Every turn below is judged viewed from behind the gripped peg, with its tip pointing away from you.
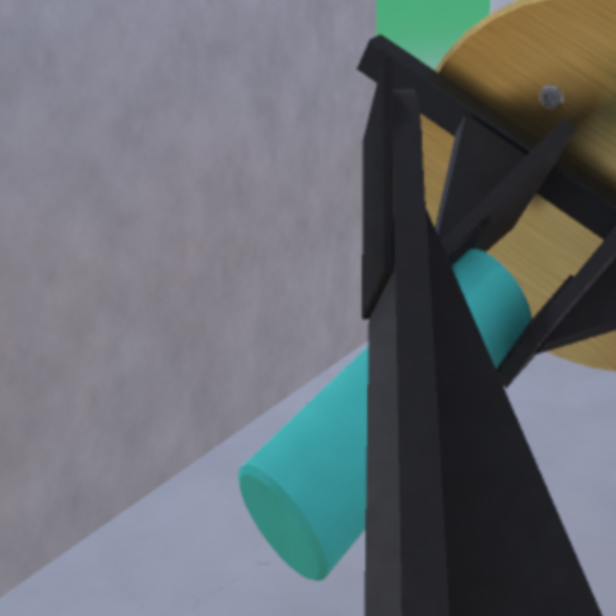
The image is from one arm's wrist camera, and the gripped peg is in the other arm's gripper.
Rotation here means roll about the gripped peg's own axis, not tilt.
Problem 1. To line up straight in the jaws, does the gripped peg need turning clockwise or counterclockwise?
clockwise
